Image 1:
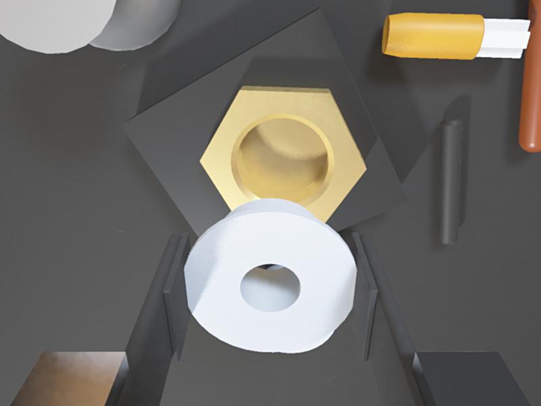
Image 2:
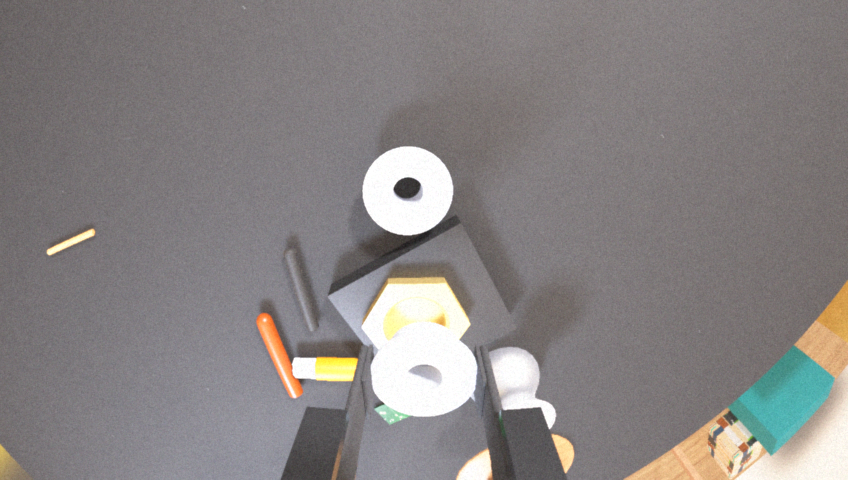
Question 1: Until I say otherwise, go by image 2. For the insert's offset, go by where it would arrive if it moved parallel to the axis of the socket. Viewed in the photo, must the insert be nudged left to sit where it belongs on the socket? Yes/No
Yes

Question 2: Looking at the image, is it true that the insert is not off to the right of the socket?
No

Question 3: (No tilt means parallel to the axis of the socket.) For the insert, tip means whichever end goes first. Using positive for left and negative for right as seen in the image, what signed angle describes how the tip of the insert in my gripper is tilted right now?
-5°

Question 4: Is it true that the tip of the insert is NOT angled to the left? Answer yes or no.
yes

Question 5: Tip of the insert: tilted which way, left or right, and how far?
5° to the right

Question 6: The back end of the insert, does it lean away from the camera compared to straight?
No

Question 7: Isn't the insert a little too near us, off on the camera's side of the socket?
Yes
